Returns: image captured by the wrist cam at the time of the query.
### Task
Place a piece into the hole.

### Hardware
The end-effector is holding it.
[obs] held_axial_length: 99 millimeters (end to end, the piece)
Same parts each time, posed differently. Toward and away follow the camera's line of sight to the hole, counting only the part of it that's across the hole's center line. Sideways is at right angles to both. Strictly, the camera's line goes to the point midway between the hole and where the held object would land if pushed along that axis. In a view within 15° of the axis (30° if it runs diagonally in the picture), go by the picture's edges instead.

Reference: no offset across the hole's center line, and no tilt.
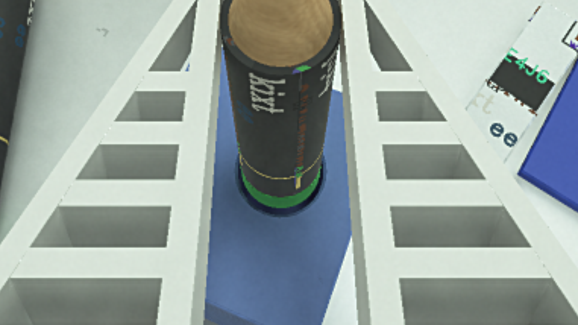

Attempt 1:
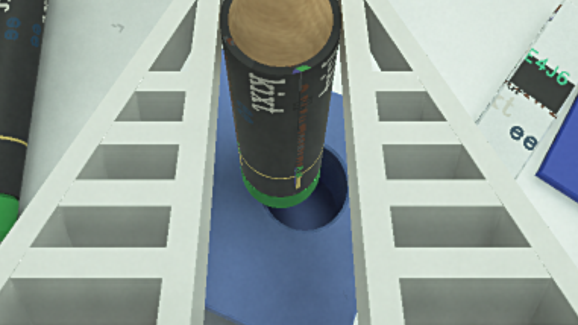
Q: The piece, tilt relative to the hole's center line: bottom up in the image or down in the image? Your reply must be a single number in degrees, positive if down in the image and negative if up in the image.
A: 4.4
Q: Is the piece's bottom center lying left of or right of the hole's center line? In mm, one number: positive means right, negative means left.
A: -5
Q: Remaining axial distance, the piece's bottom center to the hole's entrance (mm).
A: Unclear from nearly end-on: probably 0 to 5 mm. A look from the side would help.

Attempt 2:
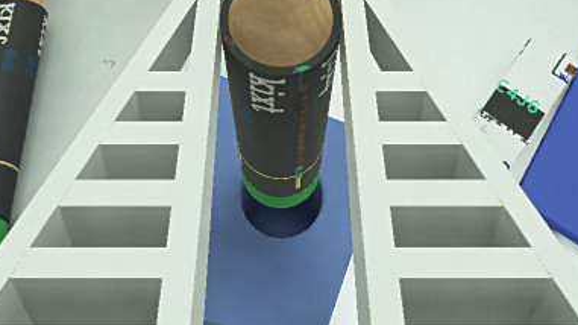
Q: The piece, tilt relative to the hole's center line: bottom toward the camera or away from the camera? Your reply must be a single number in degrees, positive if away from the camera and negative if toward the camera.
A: 2.7
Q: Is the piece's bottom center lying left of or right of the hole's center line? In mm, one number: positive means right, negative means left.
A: 0
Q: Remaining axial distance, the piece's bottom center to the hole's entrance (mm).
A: 12 mm

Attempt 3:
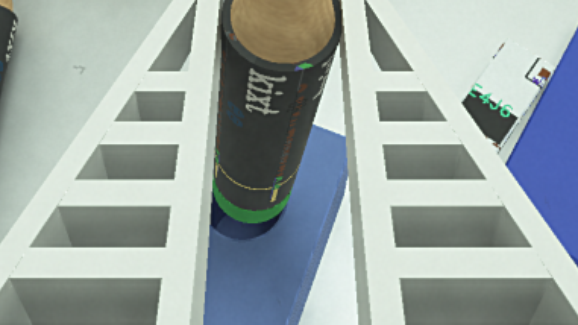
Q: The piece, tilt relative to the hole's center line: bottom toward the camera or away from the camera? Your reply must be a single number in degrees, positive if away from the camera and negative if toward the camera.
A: 2.5
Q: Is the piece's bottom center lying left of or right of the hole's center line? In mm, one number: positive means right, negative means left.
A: 2
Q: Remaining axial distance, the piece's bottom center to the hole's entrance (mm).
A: 9 mm

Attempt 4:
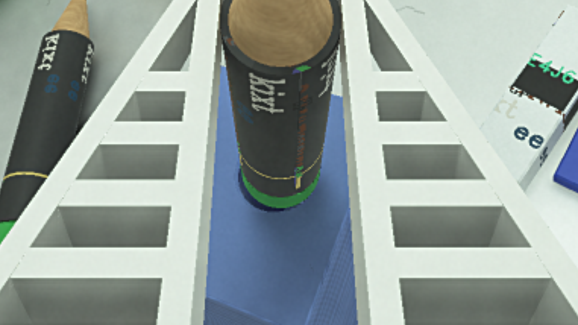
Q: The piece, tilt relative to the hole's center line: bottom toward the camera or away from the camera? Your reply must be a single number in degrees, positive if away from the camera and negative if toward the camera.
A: 15.2
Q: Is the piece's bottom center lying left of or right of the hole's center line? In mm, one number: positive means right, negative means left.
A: 1
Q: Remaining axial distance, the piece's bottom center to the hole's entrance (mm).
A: 6 mm
